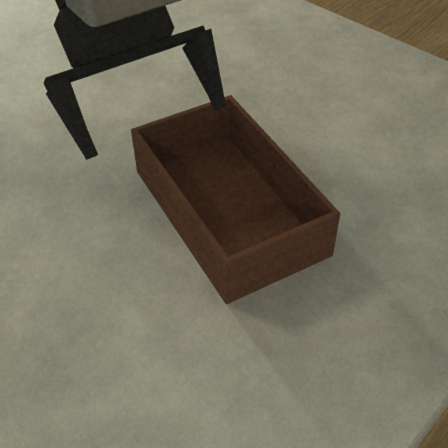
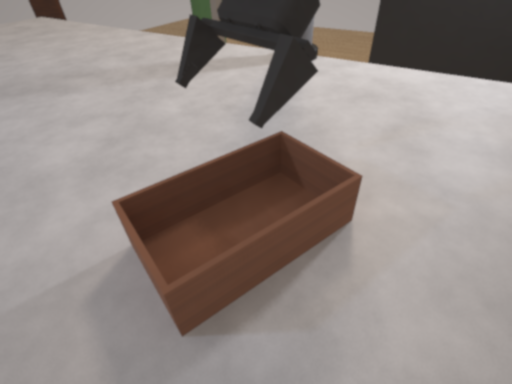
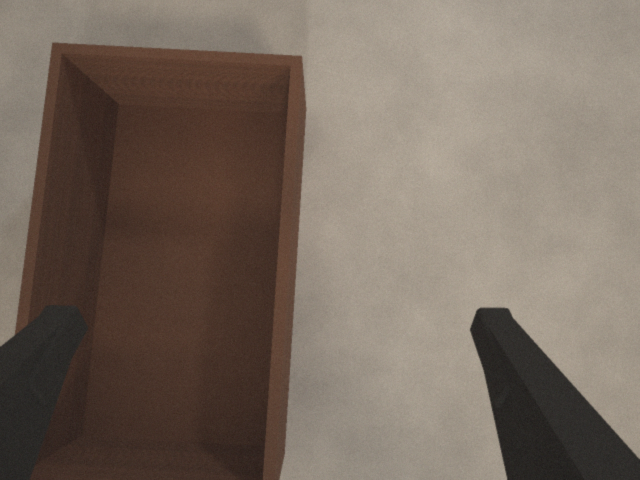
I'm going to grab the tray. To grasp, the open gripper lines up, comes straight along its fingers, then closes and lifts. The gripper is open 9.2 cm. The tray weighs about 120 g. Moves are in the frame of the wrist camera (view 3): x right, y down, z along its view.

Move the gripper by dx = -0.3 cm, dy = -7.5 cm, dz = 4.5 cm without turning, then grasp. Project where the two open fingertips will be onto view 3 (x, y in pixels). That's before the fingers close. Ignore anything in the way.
(150, 74) and (416, 75)

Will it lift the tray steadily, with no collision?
No
